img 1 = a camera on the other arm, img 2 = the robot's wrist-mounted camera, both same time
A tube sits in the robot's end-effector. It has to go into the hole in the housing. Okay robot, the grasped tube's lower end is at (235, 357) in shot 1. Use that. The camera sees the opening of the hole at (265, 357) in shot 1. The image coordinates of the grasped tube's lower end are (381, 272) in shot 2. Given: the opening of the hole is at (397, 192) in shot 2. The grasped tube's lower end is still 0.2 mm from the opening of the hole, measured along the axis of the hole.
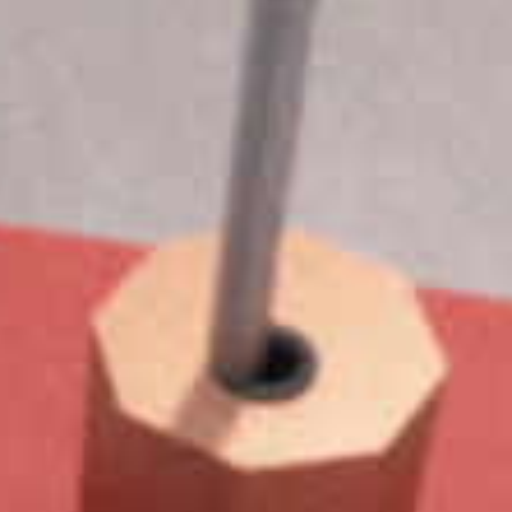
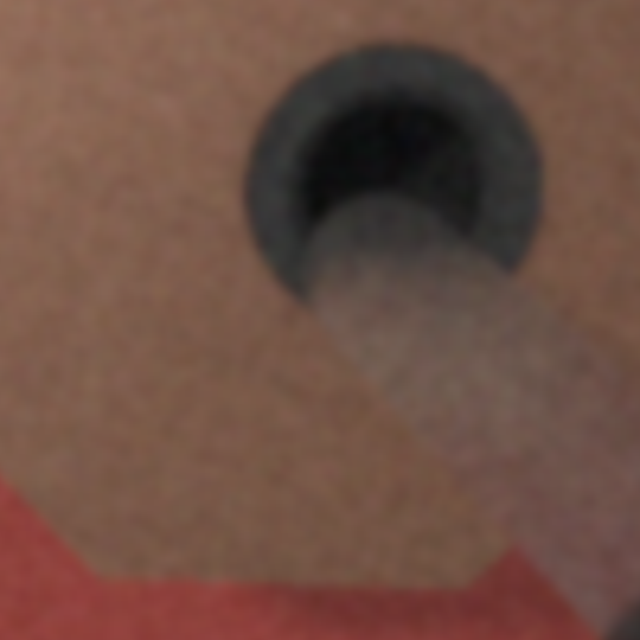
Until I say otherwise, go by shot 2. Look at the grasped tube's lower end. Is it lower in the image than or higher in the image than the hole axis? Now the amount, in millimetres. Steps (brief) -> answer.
Tip at (381, 272), hole at (397, 192)
Gap along the axis ≈ 0.2 mm
Pushed straight in, it lands at (380, 272)
Its miss has a component of 79.6 px toward the bottom of the picture
Scale that way ≈ 23.1 px/mm
Offset = 79.6 / 23.1 = 3.4 mm
So: Lower, 3.4 mm
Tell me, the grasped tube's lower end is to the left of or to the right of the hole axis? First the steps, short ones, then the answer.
Tip at (381, 272), hole at (397, 192)
Gap along the axis ≈ 0.2 mm
Pushed straight in, it lands at (380, 272)
Its miss has a component of 14.2 px left
Scale that way ≈ 23.58 px/mm
Offset = 14.2 / 23.58 = 0.6 mm
So: Left
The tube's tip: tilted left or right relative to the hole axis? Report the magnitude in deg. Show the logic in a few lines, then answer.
Tip at (381, 272)
30 mm back along its center line: (585, 471)
If it were straight, that would be at (585, 471)
The difference has a component of 0.0 px left
At about 29.36 px/mm, that's 0.0 / 29.36 = 0.0 mm
Its rear end leans asin(0.0 / 30) = 0° that way
So: 0 degrees
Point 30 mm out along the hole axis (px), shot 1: (296, 142)
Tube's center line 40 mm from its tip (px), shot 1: (275, 60)
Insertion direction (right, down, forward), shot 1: [-0.03, 0.61, 0.79]
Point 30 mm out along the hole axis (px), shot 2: (606, 371)
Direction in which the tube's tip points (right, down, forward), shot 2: [0.00, -0.15, 0.99]
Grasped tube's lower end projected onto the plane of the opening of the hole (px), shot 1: (234, 358)
